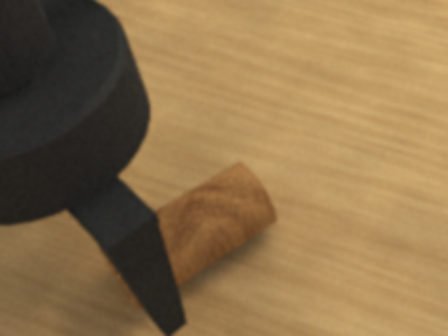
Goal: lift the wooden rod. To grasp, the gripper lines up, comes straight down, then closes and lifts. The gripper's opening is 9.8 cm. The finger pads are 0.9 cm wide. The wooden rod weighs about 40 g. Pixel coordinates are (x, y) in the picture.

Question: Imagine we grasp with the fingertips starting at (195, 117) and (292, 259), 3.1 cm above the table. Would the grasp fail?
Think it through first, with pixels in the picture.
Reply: Way in: clear.
The fingers overlap it by 0.3 cm from their tips.
They meet a corner or a slope.
That's too steep for friction to hold.
Answer: Yes
